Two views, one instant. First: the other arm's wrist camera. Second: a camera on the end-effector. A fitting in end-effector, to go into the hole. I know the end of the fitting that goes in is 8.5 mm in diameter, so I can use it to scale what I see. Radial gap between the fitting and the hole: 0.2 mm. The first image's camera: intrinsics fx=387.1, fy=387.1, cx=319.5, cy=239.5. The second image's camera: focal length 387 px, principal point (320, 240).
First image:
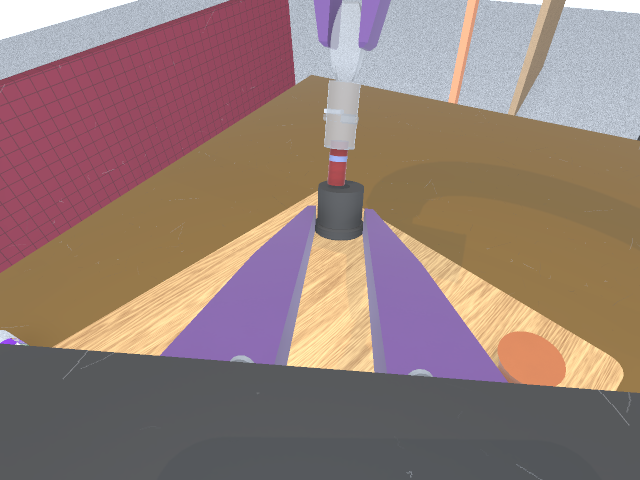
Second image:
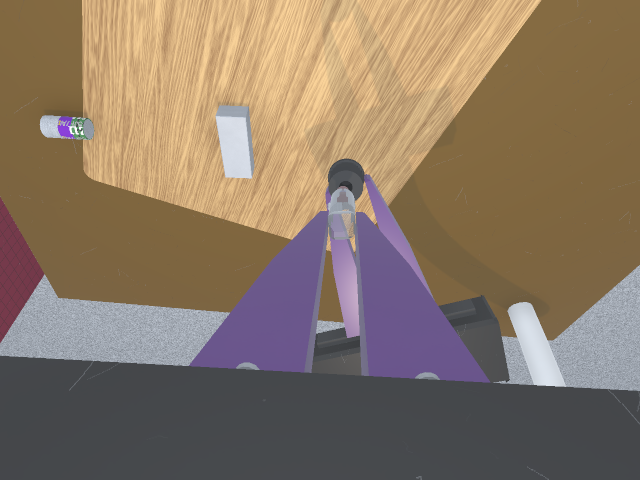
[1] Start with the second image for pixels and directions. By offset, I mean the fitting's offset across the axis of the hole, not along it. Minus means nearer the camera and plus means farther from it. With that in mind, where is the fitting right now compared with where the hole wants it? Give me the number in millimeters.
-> +2.8 mm
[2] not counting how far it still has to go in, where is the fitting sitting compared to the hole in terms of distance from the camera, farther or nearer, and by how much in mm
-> farther, 2.8 mm
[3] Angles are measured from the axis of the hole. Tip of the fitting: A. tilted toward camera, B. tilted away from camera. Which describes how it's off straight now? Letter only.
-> B
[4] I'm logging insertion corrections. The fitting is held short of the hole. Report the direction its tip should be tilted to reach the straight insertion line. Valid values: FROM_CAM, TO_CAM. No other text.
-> TO_CAM
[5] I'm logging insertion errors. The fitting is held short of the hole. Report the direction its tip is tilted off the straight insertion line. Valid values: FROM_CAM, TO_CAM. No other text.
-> FROM_CAM
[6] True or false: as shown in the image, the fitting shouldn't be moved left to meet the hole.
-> True
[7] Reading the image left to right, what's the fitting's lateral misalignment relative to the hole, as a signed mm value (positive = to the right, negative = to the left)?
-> -1.7 mm
